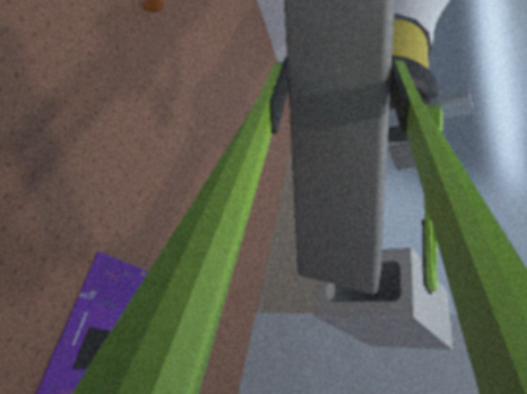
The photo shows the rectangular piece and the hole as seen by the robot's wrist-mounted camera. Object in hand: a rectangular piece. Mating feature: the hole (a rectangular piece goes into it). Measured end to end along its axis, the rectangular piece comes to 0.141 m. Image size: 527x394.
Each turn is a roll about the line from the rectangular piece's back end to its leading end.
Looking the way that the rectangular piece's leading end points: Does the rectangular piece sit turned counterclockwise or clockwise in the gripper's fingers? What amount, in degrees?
15° clockwise
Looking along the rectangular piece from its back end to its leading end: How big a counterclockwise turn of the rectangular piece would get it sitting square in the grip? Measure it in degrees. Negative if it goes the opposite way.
+15
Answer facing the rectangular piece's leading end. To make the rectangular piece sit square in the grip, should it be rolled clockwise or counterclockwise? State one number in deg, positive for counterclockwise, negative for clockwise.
-15
